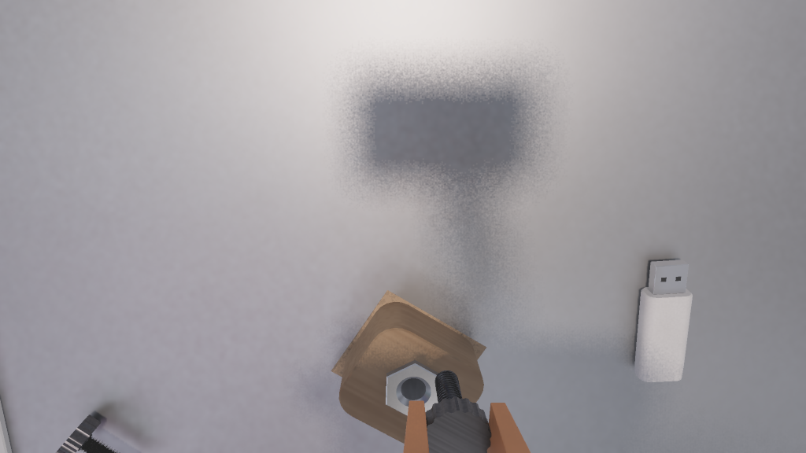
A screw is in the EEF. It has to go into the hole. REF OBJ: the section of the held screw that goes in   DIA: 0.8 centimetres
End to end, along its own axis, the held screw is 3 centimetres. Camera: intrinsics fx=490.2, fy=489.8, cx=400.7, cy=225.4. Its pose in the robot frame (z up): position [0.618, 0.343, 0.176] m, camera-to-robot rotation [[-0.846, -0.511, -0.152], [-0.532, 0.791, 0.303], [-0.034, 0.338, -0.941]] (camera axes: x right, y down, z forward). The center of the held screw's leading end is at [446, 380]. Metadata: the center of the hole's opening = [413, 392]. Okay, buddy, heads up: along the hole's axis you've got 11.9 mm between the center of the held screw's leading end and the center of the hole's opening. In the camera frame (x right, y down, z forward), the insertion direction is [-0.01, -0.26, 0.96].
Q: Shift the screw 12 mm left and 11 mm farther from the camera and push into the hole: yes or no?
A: Yes. It's already straight, so go ahead.
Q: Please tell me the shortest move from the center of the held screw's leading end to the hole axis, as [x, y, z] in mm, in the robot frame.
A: [2.1, 16.1, 1.5]
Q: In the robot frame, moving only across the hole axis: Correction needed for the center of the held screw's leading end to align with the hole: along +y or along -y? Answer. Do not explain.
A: +y
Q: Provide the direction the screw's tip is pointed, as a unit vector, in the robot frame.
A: [0.00, 0.09, -1.00]
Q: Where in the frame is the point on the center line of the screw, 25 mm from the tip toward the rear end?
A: [455, 429]
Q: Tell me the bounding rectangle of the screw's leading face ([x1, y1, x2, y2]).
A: [435, 369, 457, 389]
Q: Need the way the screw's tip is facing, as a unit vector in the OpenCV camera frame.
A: [-0.01, -0.26, 0.96]
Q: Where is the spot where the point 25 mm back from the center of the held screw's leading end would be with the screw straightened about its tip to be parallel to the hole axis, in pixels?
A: [455, 429]
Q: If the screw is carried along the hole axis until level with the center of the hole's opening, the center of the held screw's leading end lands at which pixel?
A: [442, 361]
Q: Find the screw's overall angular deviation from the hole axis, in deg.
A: 0°
